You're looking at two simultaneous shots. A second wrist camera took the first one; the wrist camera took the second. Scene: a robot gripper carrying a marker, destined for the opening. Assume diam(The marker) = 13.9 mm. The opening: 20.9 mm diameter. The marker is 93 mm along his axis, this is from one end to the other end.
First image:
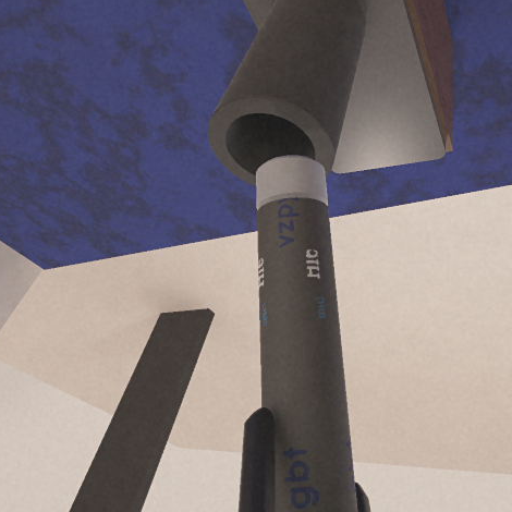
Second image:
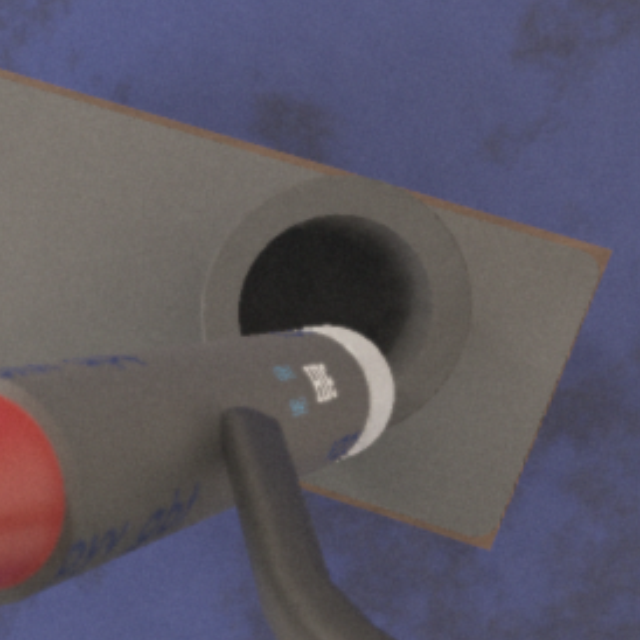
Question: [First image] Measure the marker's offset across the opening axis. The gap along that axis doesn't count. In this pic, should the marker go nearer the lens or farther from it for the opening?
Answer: Farther

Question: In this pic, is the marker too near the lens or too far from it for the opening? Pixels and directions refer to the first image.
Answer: Too near

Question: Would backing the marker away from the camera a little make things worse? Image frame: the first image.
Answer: No

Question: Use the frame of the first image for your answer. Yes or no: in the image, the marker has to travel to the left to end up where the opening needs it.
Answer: Yes

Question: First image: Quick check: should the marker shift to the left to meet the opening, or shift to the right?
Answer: It should shift to the left.

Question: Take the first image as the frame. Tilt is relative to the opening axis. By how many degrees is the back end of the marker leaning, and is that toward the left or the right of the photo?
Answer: 20°, toward the right.

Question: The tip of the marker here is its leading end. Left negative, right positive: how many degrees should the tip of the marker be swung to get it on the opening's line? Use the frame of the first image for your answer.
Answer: 20°

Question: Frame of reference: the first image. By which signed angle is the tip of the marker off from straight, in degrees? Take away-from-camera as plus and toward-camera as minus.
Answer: -13°
